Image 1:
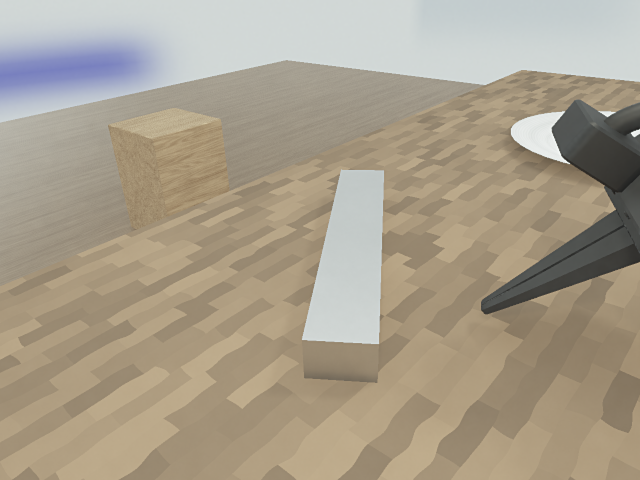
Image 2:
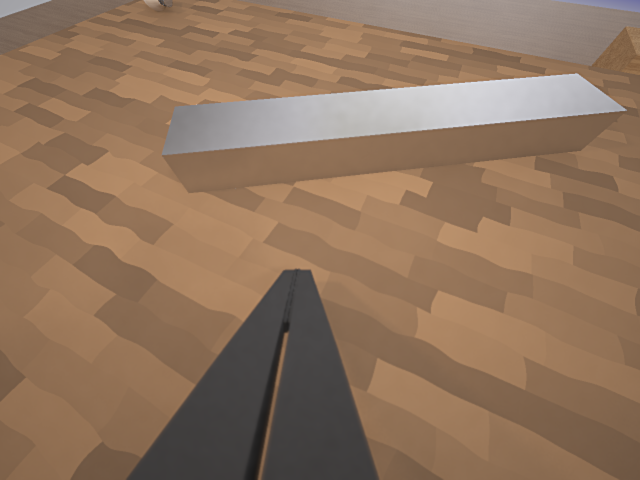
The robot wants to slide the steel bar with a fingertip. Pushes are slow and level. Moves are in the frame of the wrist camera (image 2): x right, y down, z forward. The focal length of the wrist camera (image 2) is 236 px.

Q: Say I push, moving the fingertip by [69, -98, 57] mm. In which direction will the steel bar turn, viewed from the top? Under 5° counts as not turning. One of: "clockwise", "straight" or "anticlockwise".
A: straight

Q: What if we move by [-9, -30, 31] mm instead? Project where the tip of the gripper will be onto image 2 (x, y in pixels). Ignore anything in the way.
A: [287, 215]

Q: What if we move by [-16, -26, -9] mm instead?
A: [258, 215]

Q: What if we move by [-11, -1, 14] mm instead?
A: [278, 267]

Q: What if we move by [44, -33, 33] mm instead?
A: [376, 210]
